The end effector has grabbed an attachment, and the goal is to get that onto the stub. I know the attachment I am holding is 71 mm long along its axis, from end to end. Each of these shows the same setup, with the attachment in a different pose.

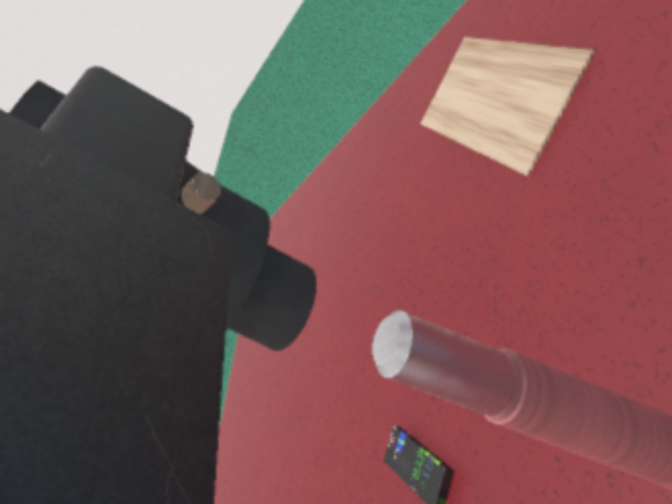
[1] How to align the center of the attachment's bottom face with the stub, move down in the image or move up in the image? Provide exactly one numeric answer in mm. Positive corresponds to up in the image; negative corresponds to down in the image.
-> 0.7
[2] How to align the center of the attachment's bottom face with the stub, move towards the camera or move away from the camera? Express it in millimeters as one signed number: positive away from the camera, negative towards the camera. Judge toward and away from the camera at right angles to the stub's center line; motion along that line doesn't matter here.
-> 3.3
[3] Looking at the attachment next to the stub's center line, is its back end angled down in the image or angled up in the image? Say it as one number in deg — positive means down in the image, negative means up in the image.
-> -5.1
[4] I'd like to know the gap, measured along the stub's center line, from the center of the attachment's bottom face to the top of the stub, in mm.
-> 26.0 mm

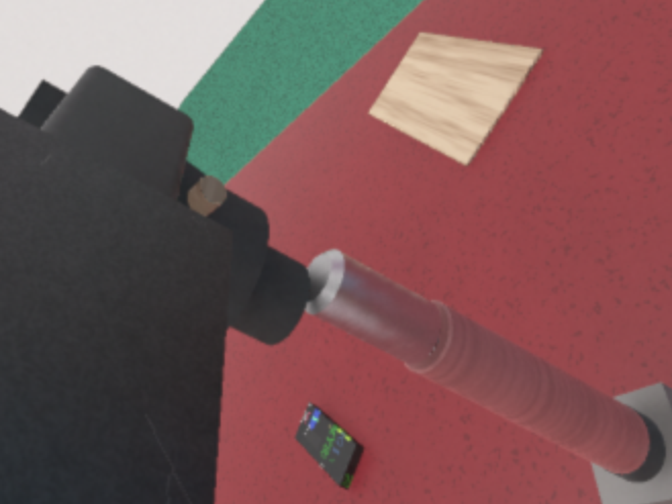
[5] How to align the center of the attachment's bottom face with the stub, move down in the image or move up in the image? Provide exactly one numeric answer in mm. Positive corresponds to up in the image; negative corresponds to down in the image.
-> 8.3
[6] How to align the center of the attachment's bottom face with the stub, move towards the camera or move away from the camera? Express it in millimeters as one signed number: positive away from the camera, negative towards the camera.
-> -5.3
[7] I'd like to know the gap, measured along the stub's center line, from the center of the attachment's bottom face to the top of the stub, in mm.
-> 1.8 mm

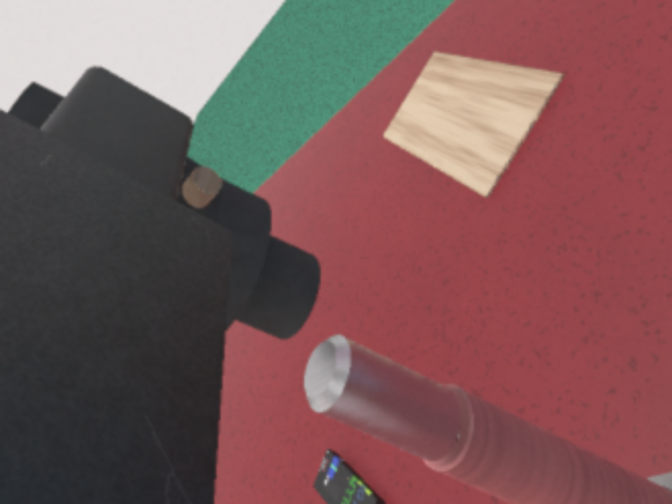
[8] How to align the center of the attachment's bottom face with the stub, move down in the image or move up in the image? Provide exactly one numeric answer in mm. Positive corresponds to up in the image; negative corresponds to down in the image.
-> -11.3
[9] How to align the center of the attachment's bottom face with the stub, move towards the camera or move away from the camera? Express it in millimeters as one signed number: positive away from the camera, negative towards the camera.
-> -9.2
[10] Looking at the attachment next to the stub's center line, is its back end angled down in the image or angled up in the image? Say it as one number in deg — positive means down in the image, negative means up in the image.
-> 2.0
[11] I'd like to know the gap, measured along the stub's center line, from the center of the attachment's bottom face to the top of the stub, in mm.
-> 6.5 mm
